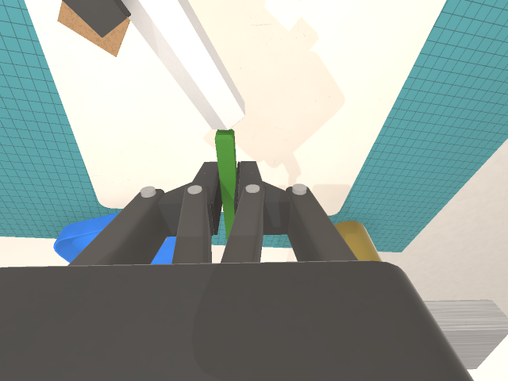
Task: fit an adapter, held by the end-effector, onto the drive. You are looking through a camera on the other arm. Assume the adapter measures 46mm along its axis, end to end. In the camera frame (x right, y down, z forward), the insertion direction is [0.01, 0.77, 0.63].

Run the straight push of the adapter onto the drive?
No. Tilt the adapter's rear end 25.1° right and 12.9° away from the camera, pivoting on its leading end. Roll it 2.2° counterclockwise, as seen from its rear end. Shift the adapter 1.9 mm left. Then push it straight on.
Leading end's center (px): (228, 116)
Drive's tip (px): (224, 132)
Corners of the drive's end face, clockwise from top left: (217, 128), (232, 128), (231, 135), (216, 135)
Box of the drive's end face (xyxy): [216, 128, 232, 135]
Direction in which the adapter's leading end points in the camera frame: [0.41, 0.52, 0.75]
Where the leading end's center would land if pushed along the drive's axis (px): (230, 131)
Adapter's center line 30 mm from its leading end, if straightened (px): (220, 3)
